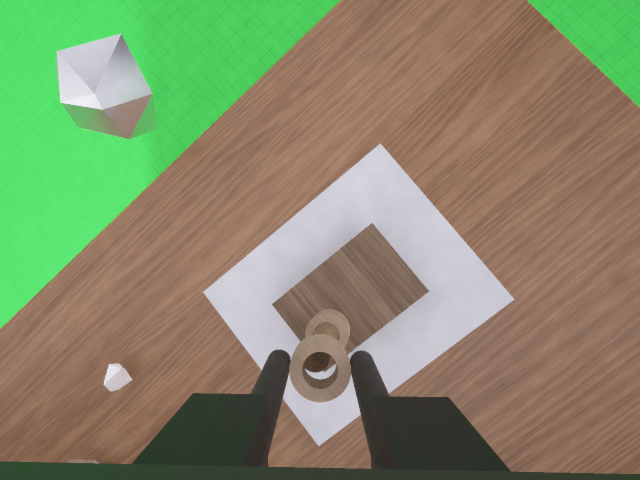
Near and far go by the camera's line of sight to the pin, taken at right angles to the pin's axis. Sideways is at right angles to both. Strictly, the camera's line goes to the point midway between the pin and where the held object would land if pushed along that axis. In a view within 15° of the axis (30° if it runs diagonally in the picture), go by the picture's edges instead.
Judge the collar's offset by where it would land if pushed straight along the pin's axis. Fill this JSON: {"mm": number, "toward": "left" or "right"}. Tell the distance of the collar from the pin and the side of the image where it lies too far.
{"mm": 3, "toward": "right"}
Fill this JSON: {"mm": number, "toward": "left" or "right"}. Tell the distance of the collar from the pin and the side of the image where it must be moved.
{"mm": 3, "toward": "left"}
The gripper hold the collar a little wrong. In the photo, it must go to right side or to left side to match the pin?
Left side
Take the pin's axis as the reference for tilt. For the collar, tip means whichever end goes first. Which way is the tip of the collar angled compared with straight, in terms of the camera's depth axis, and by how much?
Away from the camera, 7.6°
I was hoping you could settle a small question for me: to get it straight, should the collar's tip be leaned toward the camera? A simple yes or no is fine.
Yes
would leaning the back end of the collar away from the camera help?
yes
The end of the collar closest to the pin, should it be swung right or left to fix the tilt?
It should be swung right.
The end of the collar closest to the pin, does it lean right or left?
It leans left.
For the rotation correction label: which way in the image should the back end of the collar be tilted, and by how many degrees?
Left, 4.6°
